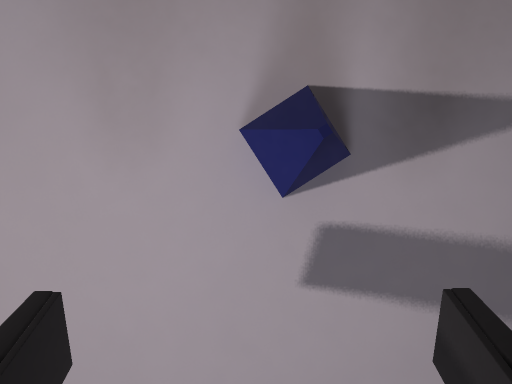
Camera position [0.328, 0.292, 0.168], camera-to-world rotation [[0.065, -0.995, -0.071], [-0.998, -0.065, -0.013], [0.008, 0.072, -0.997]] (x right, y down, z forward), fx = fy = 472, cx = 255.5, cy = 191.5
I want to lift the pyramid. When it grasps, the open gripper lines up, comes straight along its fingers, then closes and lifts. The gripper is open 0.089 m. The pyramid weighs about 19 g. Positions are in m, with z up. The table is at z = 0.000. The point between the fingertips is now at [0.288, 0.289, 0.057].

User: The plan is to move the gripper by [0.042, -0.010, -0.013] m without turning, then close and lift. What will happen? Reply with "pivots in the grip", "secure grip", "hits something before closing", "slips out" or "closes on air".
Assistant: secure grip

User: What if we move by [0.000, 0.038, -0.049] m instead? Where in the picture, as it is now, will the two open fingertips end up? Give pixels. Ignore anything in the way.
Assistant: [13, 270] and [272, 268]

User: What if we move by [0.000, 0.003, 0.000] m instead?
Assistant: [54, 327] and [424, 324]
